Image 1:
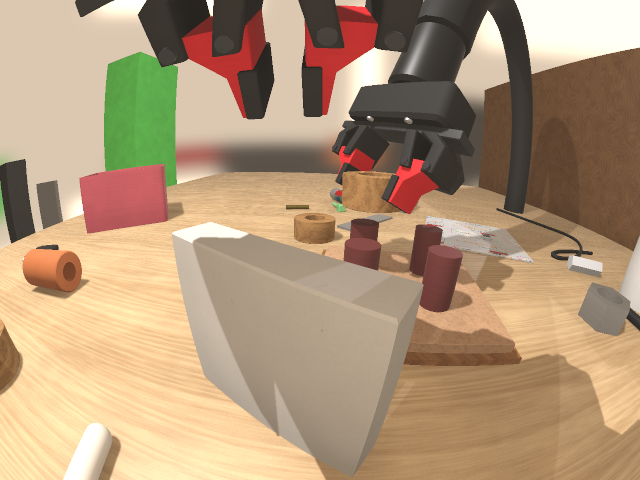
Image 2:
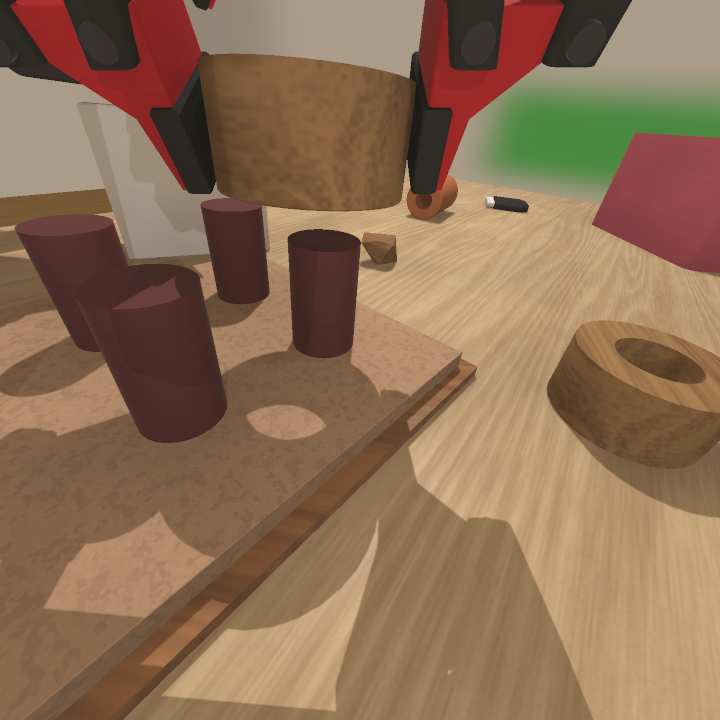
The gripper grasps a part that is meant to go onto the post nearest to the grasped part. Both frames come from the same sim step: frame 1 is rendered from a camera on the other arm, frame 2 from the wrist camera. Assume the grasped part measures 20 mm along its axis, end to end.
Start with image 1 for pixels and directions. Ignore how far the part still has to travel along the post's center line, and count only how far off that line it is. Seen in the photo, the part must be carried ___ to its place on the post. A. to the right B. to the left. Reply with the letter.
B
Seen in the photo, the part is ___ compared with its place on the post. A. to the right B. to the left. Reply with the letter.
A
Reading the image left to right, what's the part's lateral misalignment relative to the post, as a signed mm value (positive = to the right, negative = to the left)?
+4.2 mm
